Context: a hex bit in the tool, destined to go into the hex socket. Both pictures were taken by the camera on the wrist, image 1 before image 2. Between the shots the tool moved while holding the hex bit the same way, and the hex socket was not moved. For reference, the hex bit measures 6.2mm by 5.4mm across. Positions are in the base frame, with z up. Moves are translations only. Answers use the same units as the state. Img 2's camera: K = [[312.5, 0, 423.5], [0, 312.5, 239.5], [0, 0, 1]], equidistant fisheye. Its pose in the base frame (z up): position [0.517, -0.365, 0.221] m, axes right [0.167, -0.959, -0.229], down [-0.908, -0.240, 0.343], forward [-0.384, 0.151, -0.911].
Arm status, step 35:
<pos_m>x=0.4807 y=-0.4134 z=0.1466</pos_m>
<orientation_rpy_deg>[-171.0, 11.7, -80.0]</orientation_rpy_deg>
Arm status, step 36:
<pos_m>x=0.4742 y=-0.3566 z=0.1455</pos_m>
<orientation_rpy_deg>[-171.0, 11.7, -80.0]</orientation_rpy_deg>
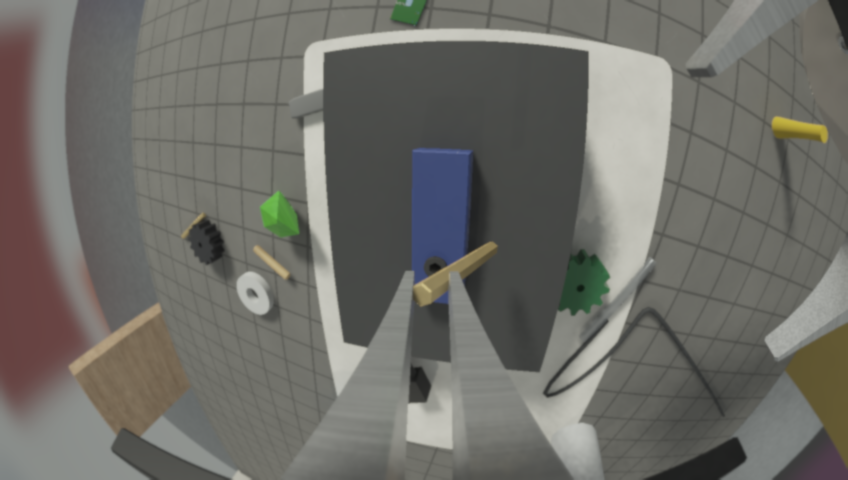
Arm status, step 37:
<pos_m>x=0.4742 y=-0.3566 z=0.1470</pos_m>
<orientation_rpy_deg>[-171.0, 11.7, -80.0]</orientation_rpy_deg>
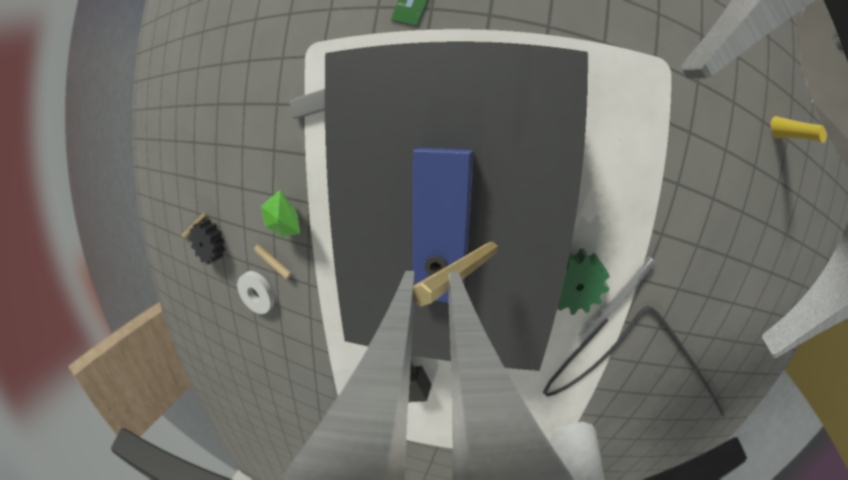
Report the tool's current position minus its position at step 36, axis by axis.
x=0.0000 y=0.0000 z=0.0015
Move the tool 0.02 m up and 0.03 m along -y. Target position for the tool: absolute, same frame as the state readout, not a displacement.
x=0.4742 y=-0.3866 z=0.1670
